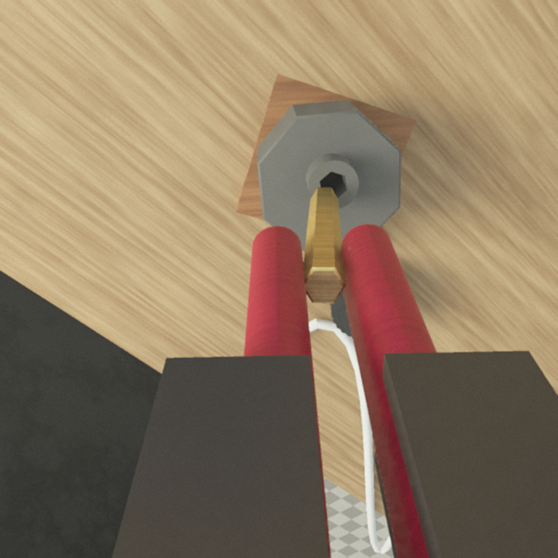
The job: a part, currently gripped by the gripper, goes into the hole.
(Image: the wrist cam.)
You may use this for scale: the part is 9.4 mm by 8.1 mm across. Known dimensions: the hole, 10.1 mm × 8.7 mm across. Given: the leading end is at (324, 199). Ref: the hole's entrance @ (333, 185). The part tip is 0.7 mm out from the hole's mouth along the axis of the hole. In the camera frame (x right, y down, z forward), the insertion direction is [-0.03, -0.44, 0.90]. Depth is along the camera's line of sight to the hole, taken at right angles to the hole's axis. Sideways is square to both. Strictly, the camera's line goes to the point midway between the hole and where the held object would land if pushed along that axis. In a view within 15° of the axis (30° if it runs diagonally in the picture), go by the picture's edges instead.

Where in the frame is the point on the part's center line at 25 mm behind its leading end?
(324, 218)
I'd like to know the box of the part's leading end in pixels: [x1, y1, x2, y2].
[313, 188, 335, 209]
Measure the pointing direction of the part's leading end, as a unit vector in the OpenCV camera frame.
[0.08, -0.37, 0.93]
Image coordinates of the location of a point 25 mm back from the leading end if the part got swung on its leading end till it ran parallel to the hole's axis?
(332, 225)
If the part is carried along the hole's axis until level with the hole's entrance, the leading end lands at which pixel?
(324, 198)
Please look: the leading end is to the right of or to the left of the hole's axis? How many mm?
4 mm left
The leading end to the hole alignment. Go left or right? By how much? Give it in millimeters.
4 mm right
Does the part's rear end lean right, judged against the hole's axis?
No
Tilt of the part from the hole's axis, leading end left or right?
Right
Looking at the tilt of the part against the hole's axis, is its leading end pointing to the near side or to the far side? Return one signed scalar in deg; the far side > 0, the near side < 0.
7
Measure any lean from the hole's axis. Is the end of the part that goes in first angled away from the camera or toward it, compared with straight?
away
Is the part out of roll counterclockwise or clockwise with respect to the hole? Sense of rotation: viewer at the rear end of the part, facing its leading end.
Counterclockwise
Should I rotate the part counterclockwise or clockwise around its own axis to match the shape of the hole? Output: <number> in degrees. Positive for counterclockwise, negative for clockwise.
-19
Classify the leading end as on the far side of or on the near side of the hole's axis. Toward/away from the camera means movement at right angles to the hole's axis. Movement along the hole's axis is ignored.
Far side
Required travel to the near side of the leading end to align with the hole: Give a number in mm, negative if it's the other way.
3
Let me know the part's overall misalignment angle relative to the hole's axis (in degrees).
8
